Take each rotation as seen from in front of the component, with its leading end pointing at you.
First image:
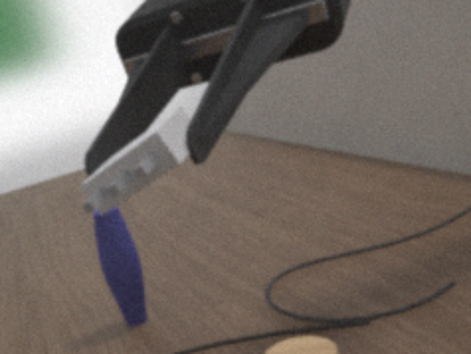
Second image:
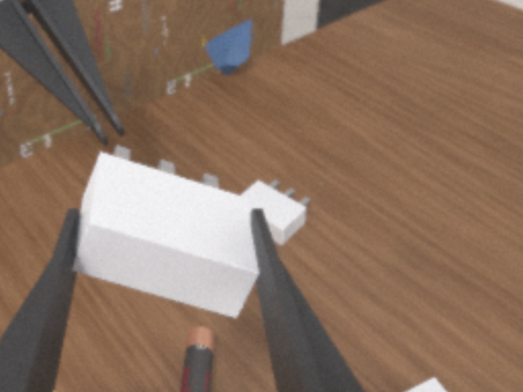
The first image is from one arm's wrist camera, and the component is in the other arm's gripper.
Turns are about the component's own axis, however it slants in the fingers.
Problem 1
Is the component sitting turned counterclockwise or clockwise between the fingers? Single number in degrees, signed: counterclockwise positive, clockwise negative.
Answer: 20.3
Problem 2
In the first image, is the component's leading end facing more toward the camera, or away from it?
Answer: Toward
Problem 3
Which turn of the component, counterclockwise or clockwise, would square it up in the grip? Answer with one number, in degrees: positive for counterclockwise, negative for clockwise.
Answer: -20.3
